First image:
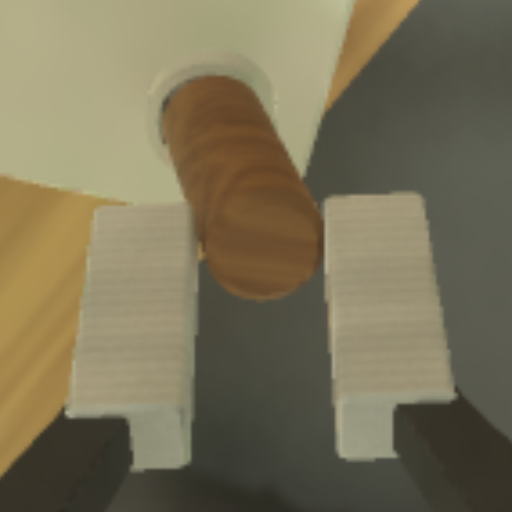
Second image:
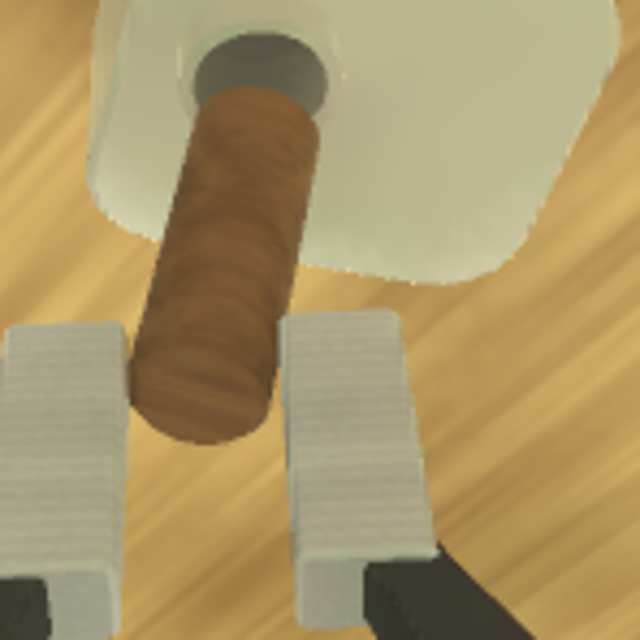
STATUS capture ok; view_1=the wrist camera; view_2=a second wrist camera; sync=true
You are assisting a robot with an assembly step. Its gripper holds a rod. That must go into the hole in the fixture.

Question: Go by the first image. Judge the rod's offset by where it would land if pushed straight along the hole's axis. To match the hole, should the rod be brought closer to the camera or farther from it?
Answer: Farther
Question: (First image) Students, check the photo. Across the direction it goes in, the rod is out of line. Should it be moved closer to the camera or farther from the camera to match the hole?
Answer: Farther
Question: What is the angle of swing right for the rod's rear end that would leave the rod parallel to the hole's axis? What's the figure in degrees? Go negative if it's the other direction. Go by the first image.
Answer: -10.9
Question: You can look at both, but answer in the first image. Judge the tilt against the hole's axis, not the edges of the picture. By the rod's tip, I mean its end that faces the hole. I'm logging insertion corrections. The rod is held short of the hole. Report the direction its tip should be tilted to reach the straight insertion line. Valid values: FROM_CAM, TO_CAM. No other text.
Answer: TO_CAM
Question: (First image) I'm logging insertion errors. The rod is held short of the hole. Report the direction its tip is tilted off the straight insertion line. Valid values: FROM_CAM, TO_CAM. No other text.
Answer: FROM_CAM
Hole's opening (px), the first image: (211, 123)
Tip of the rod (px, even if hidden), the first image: (212, 119)
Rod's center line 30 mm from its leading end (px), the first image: (256, 222)
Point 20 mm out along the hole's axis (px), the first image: (205, 197)
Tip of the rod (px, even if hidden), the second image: (258, 126)
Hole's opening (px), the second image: (260, 86)
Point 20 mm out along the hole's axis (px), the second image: (269, 218)
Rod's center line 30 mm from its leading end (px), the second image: (207, 349)
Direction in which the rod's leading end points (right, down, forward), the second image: [0.15, -0.71, 0.69]
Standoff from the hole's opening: 4 mm
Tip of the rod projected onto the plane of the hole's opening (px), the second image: (257, 103)
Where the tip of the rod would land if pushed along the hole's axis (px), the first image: (213, 107)
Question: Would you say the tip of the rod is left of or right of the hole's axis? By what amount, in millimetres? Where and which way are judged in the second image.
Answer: 0 mm
